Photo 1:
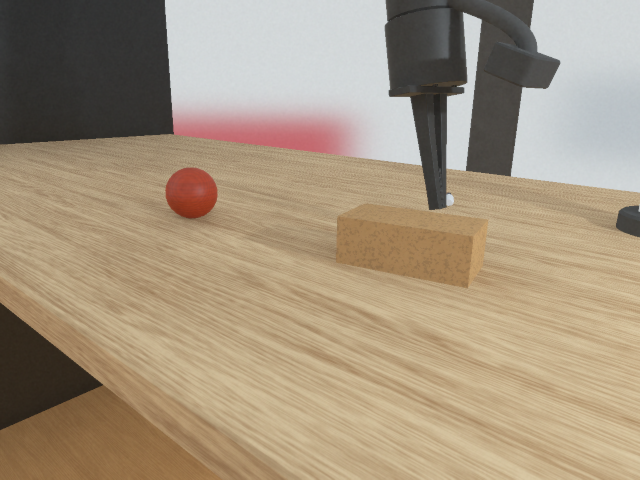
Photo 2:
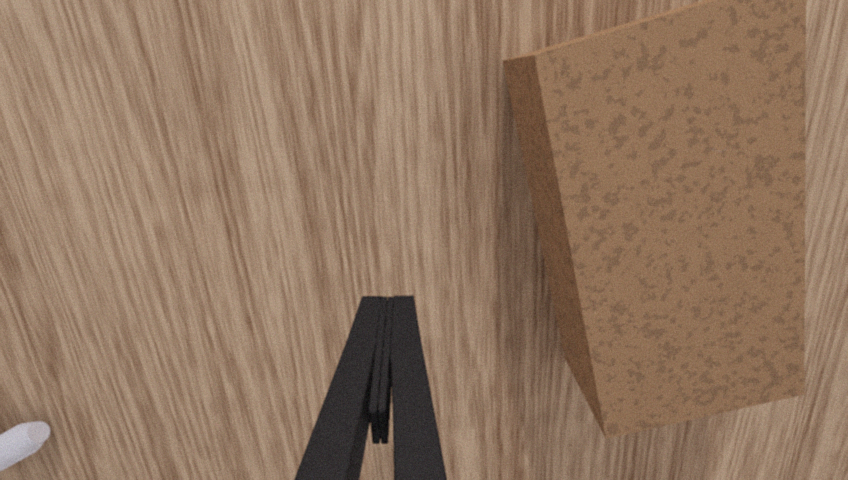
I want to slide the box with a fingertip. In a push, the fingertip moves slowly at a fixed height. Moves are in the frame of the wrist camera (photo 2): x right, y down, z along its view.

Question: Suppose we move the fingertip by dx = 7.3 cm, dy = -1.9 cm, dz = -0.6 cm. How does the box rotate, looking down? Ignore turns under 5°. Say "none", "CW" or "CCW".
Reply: none

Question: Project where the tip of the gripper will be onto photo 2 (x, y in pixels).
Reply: (653, 246)
